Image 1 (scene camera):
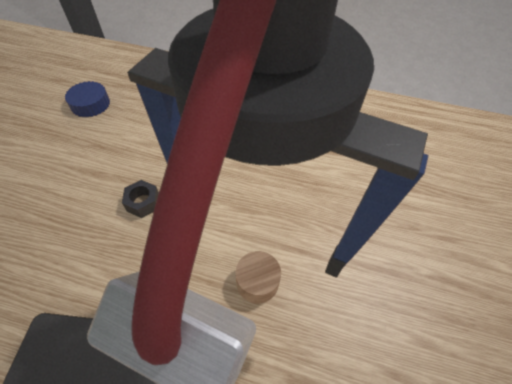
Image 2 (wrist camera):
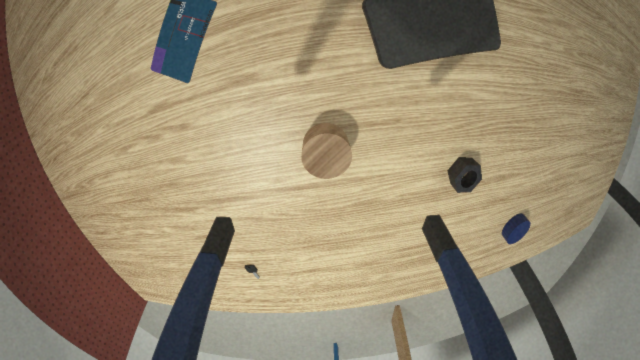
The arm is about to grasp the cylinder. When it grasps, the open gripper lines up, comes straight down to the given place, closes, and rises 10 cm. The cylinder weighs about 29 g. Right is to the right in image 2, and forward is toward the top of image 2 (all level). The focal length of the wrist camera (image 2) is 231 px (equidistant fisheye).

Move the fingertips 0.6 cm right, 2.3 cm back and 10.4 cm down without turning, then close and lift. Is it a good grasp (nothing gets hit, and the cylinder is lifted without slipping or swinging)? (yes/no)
yes

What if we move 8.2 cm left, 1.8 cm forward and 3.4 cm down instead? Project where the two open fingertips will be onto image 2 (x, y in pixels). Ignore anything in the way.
(144, 168) and (281, 166)

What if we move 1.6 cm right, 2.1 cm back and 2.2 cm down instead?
(272, 223) and (425, 220)

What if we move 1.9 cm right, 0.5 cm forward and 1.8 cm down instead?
(269, 197) and (441, 195)

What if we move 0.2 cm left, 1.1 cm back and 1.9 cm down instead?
(242, 215) and (406, 215)
